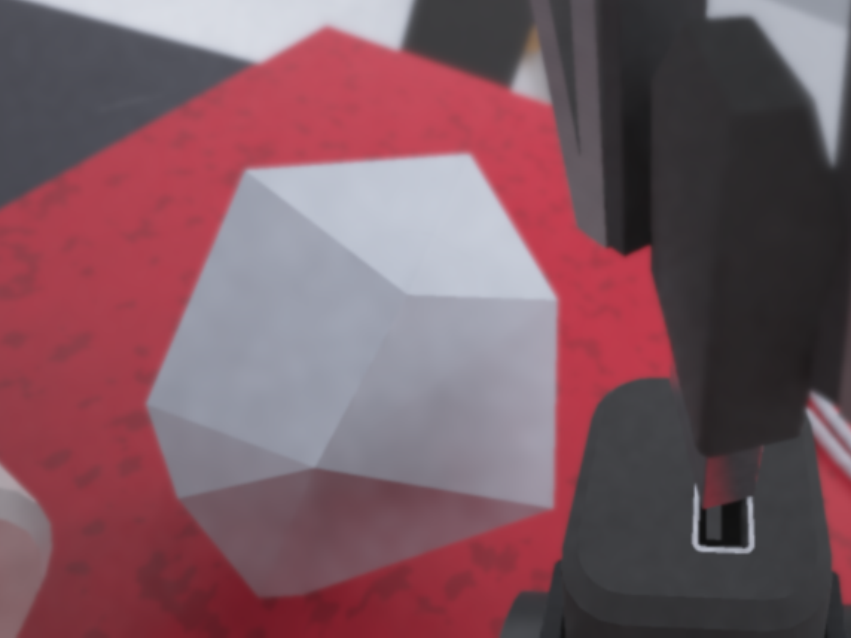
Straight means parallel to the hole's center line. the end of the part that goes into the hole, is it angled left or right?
left

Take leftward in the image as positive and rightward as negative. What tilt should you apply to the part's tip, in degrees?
-2°

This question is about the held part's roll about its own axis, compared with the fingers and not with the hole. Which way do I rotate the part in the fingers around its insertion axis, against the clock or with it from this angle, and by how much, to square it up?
Against the clock, 29°

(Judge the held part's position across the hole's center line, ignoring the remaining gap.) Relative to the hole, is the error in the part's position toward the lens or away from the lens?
Toward the lens

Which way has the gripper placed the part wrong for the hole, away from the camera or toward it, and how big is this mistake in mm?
Toward the camera, 5.2 mm.

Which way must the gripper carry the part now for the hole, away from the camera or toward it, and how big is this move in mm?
Away from the camera, 5.2 mm.

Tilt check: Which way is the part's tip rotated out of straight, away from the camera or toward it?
The tip is rotated 11° away from the camera.

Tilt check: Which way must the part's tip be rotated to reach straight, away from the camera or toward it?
The tip must be rotated 11° toward the camera.

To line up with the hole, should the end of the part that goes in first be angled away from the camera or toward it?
toward

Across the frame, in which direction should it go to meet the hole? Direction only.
right

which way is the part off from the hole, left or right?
left

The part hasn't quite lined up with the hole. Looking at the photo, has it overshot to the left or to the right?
It has overshot to the left.

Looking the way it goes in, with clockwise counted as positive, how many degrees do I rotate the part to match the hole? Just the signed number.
+17
